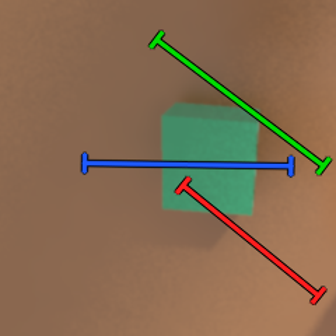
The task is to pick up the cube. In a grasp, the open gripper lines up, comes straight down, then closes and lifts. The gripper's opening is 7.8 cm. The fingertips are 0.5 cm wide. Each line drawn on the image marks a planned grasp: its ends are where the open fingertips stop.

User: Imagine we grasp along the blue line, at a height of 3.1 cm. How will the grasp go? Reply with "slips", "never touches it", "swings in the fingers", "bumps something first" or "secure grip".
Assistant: secure grip
